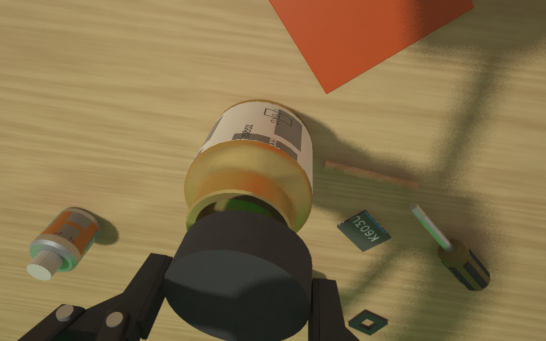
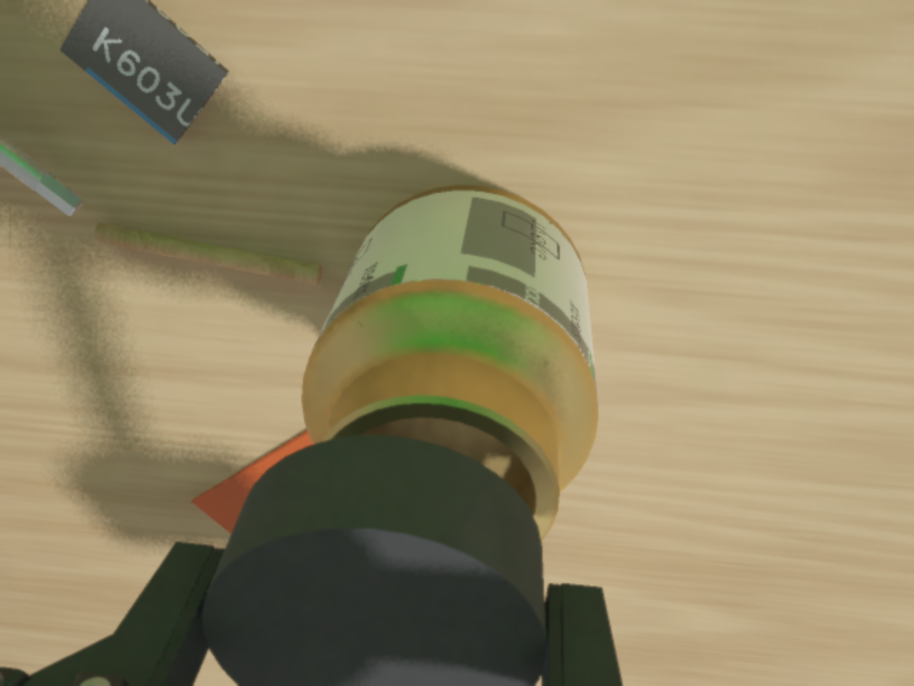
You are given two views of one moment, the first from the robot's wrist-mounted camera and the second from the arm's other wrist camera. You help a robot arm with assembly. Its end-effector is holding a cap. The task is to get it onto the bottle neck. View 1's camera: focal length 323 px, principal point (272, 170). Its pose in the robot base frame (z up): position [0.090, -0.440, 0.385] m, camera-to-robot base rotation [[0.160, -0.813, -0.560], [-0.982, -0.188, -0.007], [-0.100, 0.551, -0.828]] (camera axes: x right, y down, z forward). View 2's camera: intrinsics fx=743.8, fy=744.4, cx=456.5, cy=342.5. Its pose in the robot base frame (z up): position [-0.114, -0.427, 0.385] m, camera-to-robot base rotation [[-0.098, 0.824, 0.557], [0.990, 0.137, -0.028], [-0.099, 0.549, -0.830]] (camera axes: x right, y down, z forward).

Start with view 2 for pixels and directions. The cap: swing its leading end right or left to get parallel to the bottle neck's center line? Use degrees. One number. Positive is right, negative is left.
2
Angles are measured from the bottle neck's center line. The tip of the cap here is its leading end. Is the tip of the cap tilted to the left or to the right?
The tip is tilted to the left.
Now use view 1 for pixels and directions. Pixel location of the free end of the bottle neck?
(238, 234)
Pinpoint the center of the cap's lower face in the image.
(246, 260)
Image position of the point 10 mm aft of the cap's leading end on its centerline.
(240, 281)
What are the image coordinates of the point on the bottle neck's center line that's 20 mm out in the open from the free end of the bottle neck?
(228, 271)
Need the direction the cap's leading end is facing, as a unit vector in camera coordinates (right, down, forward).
[0.14, -0.54, 0.83]
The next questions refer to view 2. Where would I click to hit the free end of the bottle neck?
(433, 497)
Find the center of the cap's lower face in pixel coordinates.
(390, 548)
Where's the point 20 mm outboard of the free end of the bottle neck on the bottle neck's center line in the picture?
(418, 585)
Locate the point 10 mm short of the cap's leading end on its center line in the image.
(382, 597)
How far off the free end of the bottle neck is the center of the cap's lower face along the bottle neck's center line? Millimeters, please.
13.3 mm
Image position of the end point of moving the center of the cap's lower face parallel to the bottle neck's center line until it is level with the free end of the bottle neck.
(403, 493)
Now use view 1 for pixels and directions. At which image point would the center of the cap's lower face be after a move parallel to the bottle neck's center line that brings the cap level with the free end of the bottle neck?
(251, 236)
